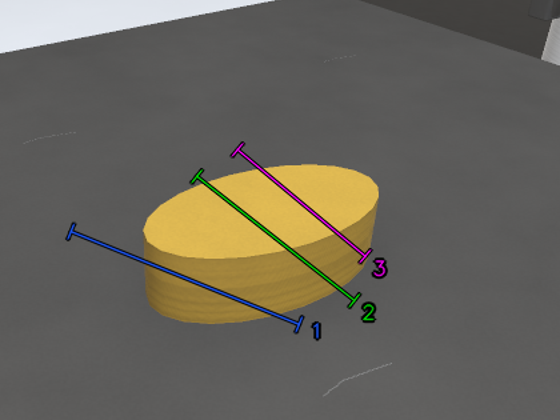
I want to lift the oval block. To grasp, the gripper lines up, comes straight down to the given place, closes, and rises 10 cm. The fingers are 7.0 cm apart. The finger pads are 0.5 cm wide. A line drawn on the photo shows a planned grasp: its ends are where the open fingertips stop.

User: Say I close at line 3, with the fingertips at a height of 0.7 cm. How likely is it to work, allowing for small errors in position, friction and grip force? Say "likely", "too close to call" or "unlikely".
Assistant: unlikely
